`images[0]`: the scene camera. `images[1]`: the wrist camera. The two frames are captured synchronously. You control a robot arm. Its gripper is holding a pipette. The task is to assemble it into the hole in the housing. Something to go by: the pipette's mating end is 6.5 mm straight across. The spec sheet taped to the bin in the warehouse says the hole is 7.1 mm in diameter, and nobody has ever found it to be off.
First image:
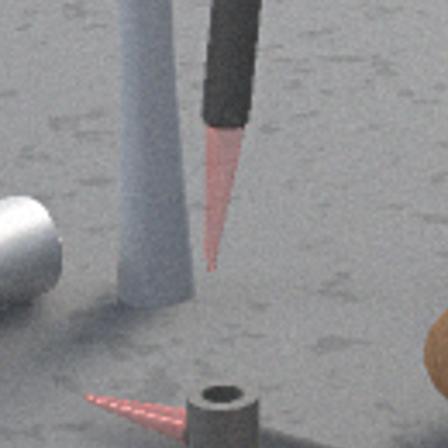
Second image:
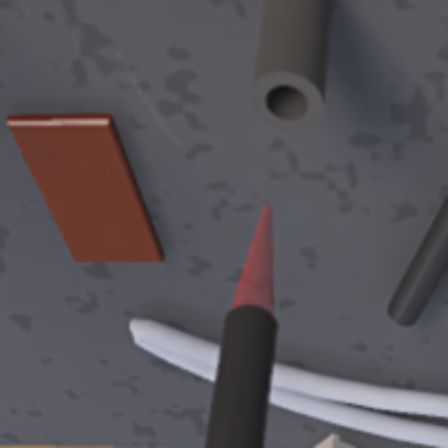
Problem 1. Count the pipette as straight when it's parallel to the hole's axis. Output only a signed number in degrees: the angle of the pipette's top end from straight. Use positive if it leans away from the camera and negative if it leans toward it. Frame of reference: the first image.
3

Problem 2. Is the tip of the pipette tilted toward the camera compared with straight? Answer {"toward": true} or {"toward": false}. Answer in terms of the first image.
{"toward": true}

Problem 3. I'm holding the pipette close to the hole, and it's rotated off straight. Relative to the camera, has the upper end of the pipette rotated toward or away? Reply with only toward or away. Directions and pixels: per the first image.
away

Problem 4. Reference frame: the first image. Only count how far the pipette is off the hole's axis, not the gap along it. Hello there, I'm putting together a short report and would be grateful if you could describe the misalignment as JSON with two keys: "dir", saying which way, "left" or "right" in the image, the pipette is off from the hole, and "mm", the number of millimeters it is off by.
{"dir": "left", "mm": 1.4}

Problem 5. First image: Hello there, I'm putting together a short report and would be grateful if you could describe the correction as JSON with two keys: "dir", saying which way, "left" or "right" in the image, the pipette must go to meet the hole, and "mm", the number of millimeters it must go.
{"dir": "right", "mm": 1.4}

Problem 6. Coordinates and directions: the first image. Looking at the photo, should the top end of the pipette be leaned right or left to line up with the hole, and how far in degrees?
Left, 7°
